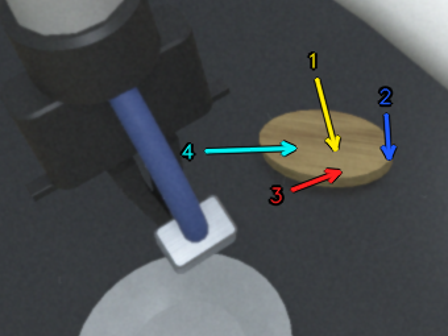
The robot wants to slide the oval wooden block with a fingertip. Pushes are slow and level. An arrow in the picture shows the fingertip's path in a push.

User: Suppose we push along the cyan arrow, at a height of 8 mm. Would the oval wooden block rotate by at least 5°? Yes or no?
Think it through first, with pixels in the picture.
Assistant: The push goes from (206, 151) to (293, 148).
In the picture, it goes mostly right.
The center of mass is at (326, 147).
The push's line passes through the center of mass.
Pushing right, through the center of mass, slides it with almost no turn.
Answer: No
